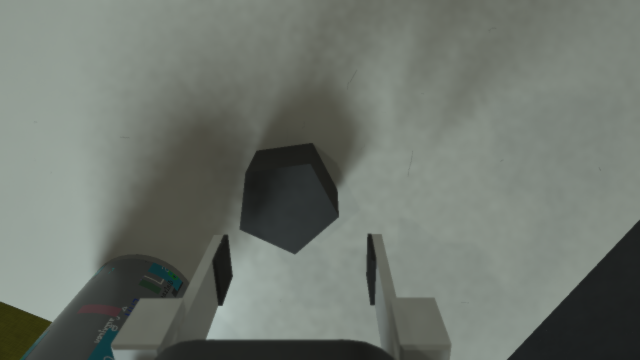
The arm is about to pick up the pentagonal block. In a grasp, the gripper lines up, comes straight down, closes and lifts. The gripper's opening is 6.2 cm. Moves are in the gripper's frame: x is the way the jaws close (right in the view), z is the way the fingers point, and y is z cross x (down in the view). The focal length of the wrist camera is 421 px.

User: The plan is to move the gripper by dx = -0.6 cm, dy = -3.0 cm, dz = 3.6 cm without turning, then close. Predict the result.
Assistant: It's held firmly, and lifts cleanly.
